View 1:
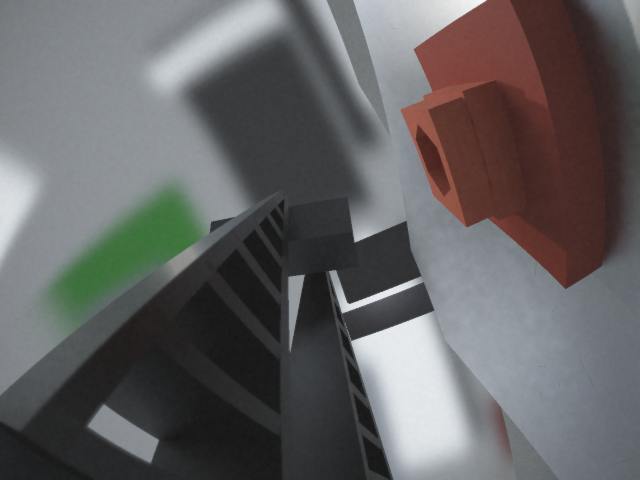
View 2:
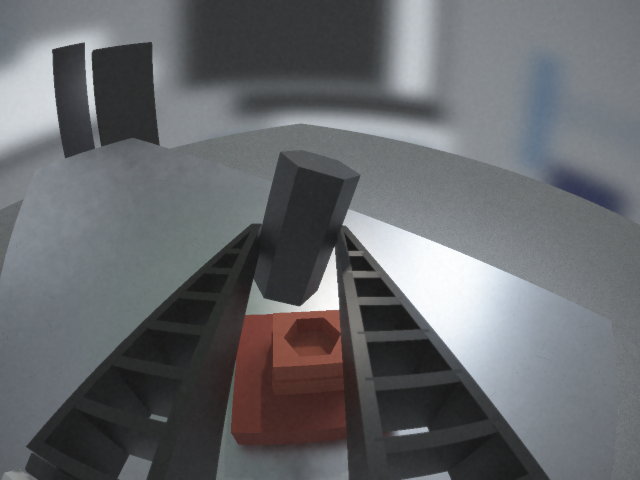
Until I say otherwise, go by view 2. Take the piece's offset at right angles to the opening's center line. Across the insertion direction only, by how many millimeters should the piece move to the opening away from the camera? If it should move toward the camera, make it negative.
+2.9 mm
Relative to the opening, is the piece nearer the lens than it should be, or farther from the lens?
Nearer
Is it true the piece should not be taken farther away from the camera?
No
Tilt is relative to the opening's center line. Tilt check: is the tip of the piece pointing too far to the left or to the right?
left
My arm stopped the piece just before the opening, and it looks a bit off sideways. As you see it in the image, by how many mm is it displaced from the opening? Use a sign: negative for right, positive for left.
+14.2 mm
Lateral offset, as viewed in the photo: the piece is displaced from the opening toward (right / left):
Left
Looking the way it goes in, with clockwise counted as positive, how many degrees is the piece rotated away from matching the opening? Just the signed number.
+6
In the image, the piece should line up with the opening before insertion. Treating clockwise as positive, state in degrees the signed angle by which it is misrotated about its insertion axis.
+6°
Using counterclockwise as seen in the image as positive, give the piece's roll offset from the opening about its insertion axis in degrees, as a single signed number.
-6
